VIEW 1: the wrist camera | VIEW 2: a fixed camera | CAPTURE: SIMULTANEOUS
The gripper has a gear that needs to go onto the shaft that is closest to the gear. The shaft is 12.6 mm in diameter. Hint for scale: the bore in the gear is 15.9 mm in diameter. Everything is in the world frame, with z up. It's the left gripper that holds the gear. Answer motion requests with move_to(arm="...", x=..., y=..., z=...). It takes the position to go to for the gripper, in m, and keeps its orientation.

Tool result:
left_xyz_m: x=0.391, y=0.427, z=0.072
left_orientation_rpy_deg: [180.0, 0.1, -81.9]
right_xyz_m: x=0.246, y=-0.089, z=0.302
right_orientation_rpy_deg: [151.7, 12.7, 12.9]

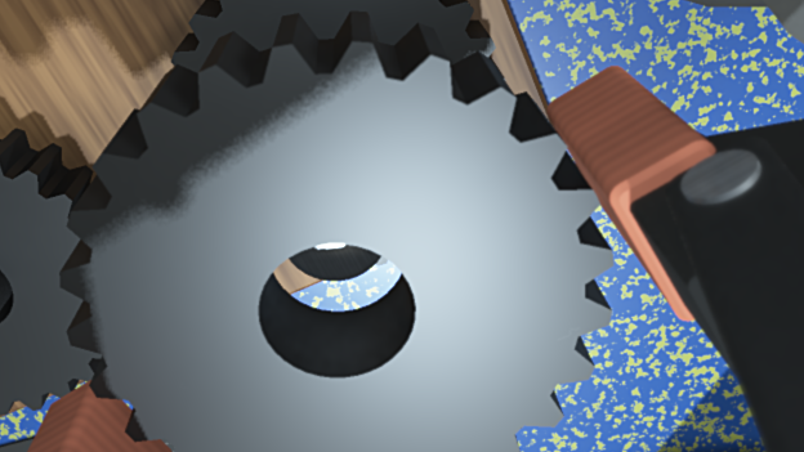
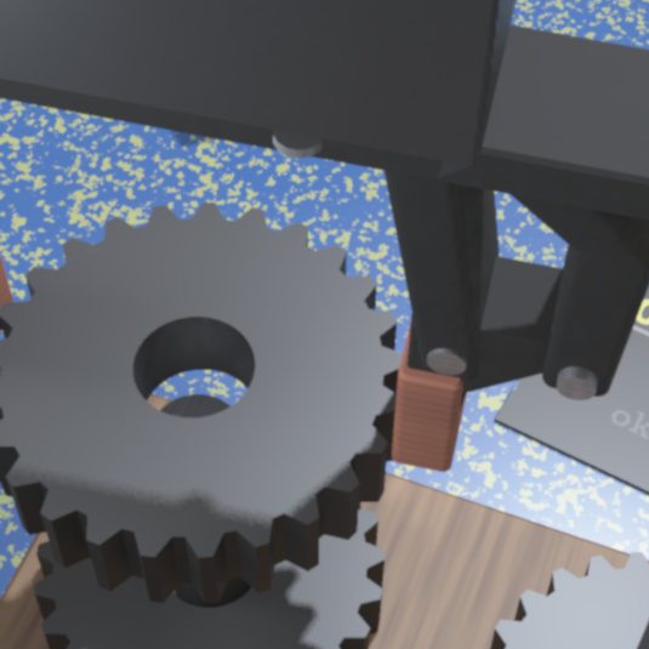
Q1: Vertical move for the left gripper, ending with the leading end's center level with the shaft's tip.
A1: move_to(arm="left", x=0.391, y=0.427, z=0.070)
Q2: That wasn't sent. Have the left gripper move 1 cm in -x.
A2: move_to(arm="left", x=0.381, y=0.427, z=0.072)
